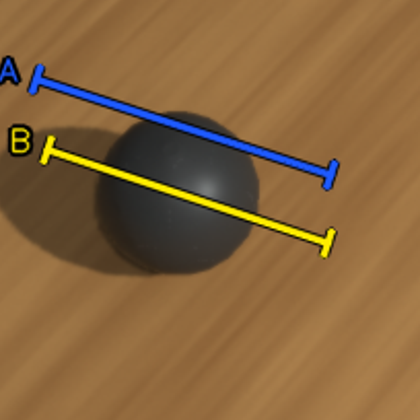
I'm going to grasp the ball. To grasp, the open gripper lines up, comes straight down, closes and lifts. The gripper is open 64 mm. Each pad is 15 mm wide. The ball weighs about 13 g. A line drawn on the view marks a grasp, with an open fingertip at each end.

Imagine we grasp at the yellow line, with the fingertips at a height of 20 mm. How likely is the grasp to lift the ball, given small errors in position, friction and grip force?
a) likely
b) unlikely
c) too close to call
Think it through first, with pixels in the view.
Open fingertips: (47, 149) and (327, 243)
Way in: clear.
The fingers overlap it by 14 mm from their tips.
Width at the pads: 32 mm
Once gripped, the pads press on it about 10° from head-on.
Weight: about 13 g
Center of mass: (178, 193), 2 mm horizontally from the middle of where it's gripped
The pads can hold that.
Answer: a
